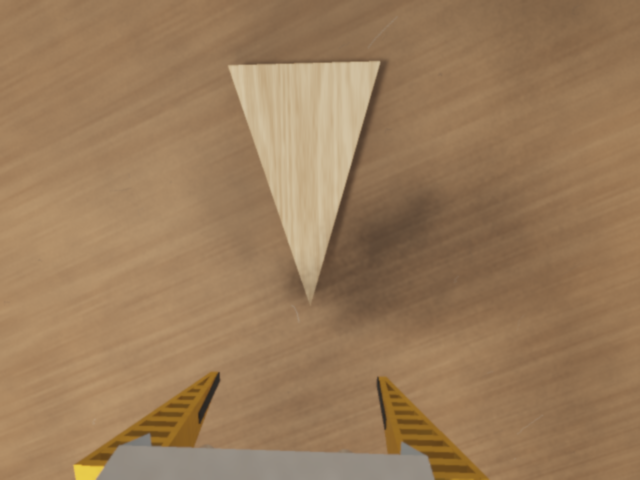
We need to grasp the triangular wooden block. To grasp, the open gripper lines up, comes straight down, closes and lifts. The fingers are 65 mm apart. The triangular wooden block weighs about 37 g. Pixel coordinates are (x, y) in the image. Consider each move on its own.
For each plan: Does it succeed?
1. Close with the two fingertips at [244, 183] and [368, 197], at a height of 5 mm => Yes
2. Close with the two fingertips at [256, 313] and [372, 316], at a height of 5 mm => No
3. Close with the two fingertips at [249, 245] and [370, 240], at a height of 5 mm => Yes
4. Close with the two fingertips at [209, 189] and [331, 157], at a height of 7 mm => No
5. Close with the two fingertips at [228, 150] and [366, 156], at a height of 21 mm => No
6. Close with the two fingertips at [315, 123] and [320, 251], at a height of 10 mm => No
